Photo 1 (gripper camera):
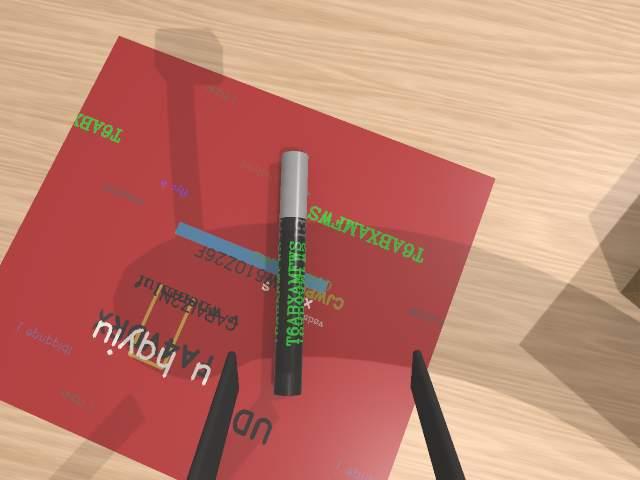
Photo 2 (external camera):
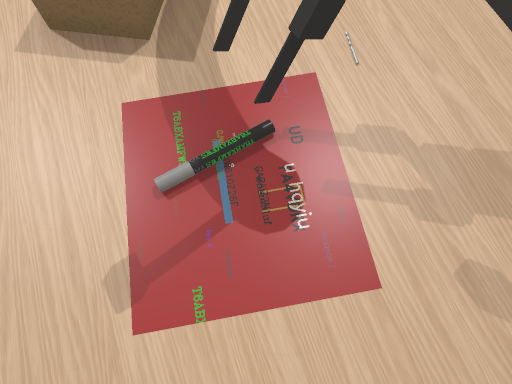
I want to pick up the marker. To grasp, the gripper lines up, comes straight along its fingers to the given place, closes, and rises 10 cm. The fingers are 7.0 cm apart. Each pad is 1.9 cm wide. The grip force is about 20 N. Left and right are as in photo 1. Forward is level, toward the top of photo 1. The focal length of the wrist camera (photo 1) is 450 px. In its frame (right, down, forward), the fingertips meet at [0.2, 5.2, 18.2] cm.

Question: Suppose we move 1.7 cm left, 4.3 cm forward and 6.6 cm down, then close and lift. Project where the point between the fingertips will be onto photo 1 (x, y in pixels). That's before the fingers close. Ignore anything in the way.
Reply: [293, 275]

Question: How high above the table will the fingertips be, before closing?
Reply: 1.8 cm

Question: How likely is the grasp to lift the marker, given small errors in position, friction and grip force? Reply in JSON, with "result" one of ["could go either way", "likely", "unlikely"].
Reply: {"result": "could go either way"}

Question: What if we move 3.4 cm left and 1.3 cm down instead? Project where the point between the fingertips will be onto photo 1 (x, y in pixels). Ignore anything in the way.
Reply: [246, 365]
